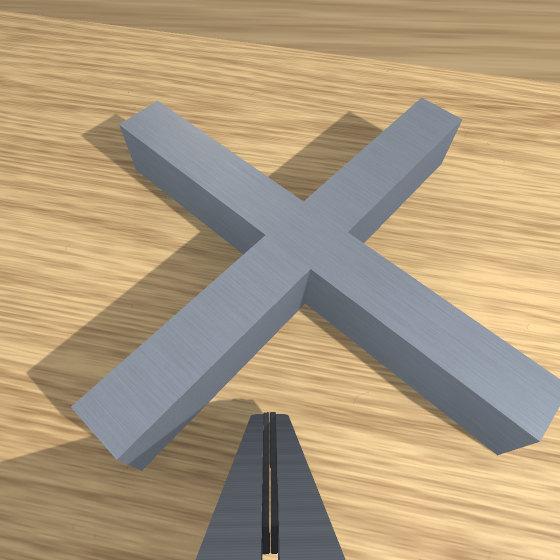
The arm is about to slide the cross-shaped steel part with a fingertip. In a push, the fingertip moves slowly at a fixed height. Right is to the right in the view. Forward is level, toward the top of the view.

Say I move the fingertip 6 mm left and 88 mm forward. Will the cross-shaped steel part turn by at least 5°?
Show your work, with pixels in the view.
The push goes from (269, 424) to (257, 193).
In the view, it goes mostly up.
The center of mass is at (304, 253). Projected to the push's height, it's at (303, 264).
The push's line passes left of the center of mass.
Pushing up, left of the center of mass, turns it clockwise.
Answer: Yes.

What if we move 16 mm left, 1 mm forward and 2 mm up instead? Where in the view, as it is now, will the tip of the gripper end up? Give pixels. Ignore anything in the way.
(215, 418)

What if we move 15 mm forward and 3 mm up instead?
(271, 370)
